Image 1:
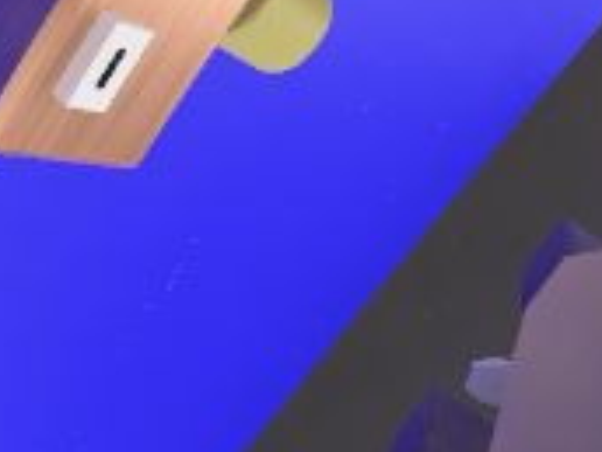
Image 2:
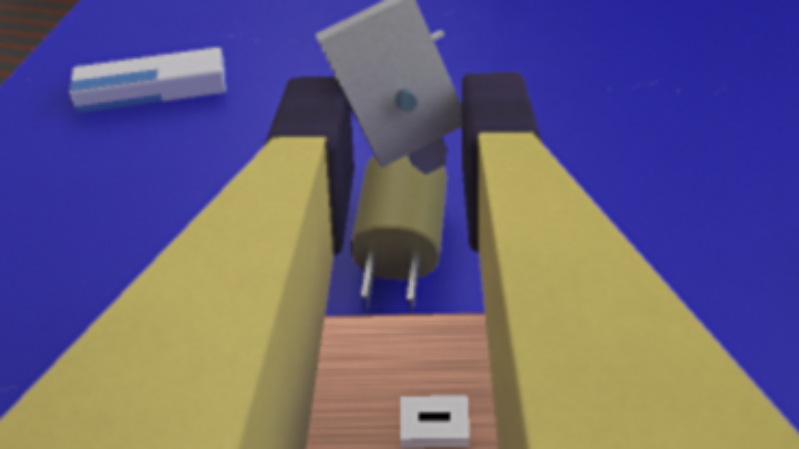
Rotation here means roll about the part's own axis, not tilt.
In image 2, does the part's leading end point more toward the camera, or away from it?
Away

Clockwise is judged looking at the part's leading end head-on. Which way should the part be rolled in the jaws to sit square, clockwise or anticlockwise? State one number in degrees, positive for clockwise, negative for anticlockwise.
-15

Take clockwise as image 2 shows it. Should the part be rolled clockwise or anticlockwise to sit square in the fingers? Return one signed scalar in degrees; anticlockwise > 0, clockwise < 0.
-15
